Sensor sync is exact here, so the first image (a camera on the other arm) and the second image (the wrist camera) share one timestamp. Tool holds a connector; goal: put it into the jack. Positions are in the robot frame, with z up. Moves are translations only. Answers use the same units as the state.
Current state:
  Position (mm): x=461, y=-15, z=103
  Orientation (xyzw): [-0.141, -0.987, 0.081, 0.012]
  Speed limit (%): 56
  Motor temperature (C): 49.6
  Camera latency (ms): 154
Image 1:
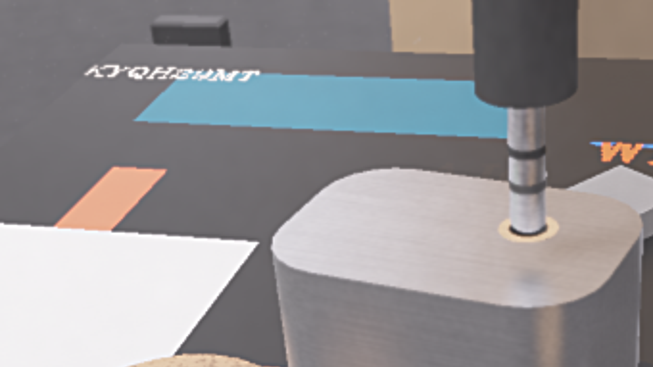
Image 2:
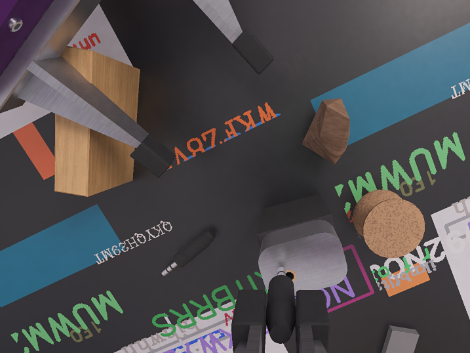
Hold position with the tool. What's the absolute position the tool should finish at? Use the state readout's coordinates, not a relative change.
x=461, y=-15, z=103
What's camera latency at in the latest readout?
154 ms
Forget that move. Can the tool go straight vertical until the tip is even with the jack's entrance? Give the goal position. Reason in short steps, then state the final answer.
Now at x=461, y=-15, z=103
Move by x=0, y=0, z=-3
x: 461 + 0 = 461
y: -15 + 0 = -15
z: 103 - 3 = 100
Final answer: x=461, y=-15, z=100
